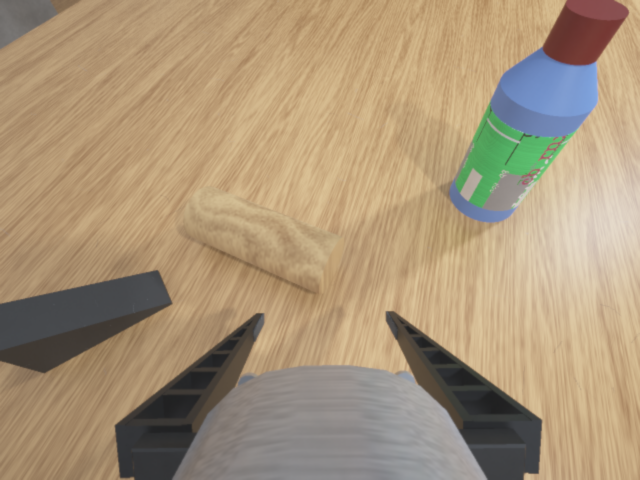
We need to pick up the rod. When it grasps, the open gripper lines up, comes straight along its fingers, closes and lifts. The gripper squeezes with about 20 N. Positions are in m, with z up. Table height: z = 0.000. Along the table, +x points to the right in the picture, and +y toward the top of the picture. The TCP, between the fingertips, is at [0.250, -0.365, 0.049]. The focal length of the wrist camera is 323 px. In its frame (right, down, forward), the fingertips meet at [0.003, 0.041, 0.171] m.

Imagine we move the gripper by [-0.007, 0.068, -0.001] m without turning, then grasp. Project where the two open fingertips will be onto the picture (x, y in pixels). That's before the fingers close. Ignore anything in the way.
[264, 217] and [363, 215]

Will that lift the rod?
No
